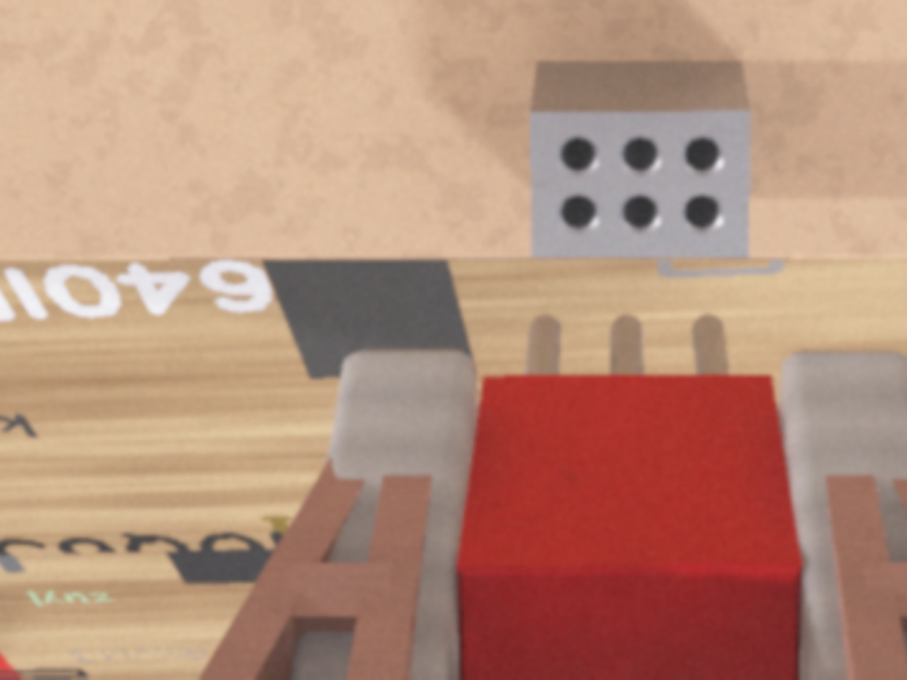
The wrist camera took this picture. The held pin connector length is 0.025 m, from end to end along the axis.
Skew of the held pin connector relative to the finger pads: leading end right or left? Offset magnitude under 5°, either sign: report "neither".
neither
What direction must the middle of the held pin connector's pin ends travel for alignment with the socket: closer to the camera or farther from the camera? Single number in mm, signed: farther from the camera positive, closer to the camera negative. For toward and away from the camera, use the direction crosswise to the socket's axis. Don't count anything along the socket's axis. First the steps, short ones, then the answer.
Leading end at [626, 366], socket at [640, 185]
Gap along the axis ≈ 30.7 mm
Pushed straight in, it lands at [626, 145]
Its miss has a component of 40.2 px closer to the camera
Scale that way ≈ 11.42 px/mm
Offset = 40.2 / 11.42 = 3.5 mm
Answer: +3.5
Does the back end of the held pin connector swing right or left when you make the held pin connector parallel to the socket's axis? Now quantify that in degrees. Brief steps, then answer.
Leading end at [626, 366]
20 mm back along its center line: [628, 598]
If it were straight, that would be at [627, 599]
The difference has a component of 1.8 px right
At about 19.86 px/mm, that's 1.8 / 19.86 = 0.1 mm
Its back end leans asin(0.1 / 20) = 0° that way
Answer: 0°
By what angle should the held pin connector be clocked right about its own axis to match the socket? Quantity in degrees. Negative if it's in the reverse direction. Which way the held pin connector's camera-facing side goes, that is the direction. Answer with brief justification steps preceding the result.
Across its leading end, its midline runs from [534, 366] to [718, 365]
Matched to the socket, that would run from [534, 366] to [718, 365]
So it's rolled about 0°
Answer: 0
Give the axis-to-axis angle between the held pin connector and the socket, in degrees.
0
